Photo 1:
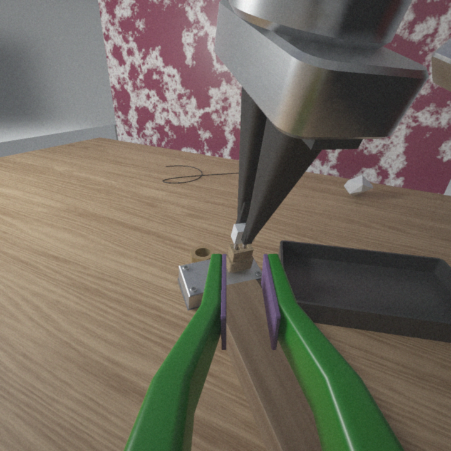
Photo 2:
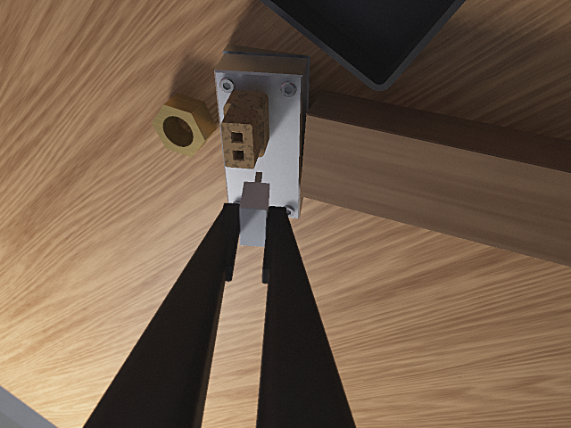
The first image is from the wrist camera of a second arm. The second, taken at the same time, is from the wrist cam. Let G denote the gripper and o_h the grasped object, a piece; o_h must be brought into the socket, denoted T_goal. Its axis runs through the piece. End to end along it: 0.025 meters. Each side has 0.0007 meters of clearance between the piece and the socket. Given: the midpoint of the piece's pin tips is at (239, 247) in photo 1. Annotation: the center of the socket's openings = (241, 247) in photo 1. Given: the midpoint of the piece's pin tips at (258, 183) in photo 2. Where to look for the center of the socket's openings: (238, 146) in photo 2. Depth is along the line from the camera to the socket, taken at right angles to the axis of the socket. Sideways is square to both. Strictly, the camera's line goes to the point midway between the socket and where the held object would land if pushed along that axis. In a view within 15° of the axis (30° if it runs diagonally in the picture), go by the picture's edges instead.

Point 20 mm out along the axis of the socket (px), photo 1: (245, 230)
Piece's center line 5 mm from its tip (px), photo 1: (240, 243)
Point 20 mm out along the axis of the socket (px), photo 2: (225, 176)
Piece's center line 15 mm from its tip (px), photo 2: (255, 208)
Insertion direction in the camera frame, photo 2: [0.13, -0.64, 0.76]
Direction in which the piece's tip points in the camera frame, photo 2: [0.02, -0.64, 0.76]
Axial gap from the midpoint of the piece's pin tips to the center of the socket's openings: 0.0117 m
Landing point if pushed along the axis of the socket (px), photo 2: (264, 166)
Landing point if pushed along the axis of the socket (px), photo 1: (237, 256)

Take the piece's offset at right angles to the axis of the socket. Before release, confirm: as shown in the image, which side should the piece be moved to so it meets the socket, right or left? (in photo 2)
Left

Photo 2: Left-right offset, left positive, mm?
-12.2 mm

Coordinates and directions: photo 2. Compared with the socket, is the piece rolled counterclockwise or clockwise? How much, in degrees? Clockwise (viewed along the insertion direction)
Clockwise, 4°

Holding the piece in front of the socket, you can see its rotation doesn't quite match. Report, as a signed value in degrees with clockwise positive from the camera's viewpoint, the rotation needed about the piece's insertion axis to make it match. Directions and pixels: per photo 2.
-4 degrees

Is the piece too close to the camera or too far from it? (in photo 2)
Too far
